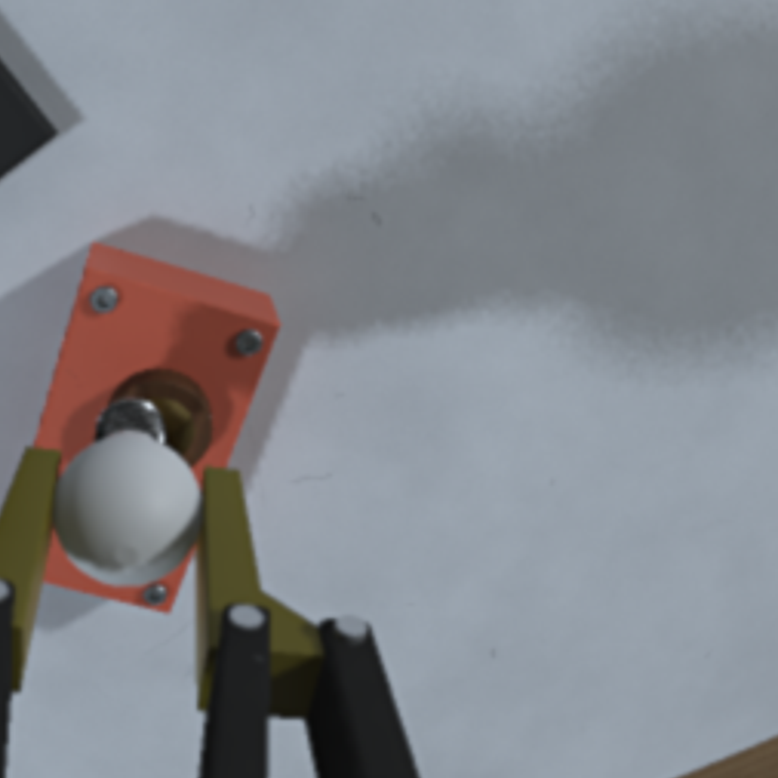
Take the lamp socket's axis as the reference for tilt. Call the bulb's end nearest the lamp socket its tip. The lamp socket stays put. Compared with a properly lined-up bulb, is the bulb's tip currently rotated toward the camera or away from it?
The tip is rotated 4° toward the camera.
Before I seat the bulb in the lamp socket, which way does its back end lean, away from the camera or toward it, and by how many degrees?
Away from the camera, by 4 degrees.
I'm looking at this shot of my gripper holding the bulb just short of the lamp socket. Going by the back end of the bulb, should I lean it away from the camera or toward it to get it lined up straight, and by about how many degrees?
Toward the camera, 4°
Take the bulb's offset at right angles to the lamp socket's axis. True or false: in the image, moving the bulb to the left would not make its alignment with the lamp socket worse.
False
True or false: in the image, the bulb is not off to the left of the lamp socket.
False
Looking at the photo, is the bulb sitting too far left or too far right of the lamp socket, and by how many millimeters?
Too far left, 5.9 mm
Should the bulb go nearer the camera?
No
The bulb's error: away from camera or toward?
Toward the camera.
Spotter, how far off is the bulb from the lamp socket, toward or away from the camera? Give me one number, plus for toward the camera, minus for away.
+6.4 mm
